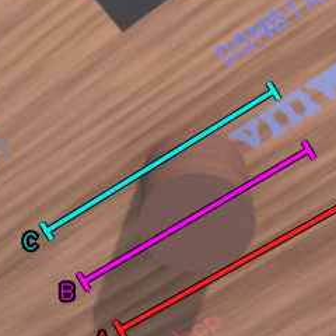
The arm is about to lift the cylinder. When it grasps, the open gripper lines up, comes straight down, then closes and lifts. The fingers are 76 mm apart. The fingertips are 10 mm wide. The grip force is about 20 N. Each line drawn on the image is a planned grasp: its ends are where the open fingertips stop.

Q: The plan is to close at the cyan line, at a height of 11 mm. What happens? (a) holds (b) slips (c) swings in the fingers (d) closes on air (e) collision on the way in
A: b
